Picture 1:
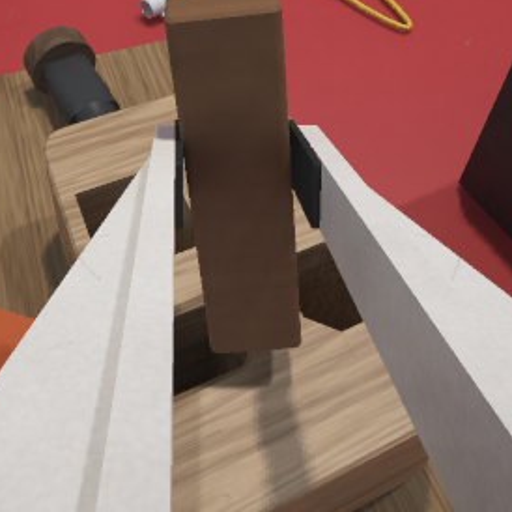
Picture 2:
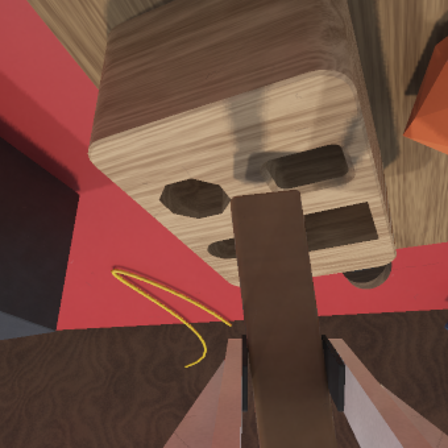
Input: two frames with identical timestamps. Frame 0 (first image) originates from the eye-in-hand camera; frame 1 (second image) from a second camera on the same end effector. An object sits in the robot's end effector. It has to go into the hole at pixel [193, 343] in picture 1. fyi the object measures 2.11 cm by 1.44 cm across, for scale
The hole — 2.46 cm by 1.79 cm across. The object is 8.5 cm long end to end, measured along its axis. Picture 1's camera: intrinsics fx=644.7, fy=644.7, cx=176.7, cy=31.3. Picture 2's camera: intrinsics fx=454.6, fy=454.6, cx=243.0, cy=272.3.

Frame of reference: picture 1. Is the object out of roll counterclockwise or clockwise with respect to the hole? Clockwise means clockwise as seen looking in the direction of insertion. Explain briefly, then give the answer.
Across its tip, its midline runs from (213,329) to (294,323)
Matched to the hole, that would run from (216,343) to (289,311)
So it's rolled about 23° clockwise
Final answer: Clockwise
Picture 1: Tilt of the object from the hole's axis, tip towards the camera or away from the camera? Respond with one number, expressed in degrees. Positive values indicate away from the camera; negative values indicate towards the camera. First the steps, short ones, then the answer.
Tip at (253,326)
50 mm back along its center line: (236,154)
If it were straight, that would be at (274,202)
The difference has a component of 49.2 px away from the camera
At about 4.07 px/mm, that's 49.2 / 4.07 = 12.1 mm
Its tail end leans asin(12.1 / 50) = 14° that way, so its tip points towards the camera
Final answer: -14
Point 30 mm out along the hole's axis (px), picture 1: (195,281)
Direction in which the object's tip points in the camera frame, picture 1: [0.12, 0.90, 0.41]
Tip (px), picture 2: (263,199)
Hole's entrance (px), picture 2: (307,172)
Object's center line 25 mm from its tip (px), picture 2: (274,278)
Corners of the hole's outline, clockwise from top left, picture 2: (262,166), (339,146), (351,179), (280,195)
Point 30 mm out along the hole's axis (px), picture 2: (313,256)
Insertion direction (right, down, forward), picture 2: [0.00, -0.91, 0.41]
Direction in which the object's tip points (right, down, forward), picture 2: [-0.12, -0.98, 0.15]
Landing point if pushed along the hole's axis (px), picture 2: (263,171)
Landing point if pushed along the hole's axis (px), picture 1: (250,347)
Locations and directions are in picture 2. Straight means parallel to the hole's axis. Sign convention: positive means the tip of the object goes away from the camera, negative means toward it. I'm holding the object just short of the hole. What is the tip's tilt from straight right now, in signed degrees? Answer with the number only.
-16
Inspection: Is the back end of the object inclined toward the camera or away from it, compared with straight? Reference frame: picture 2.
The back end is inclined 16° away from the camera.
